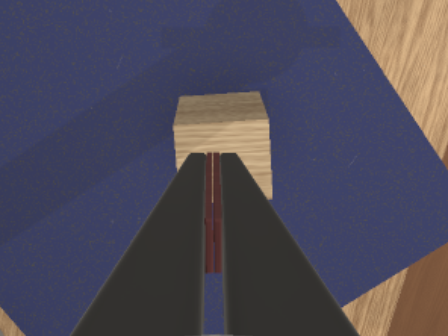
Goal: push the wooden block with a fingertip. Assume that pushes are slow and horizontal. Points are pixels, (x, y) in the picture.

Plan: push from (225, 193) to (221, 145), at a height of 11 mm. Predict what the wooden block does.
It slides along with almost no turn.
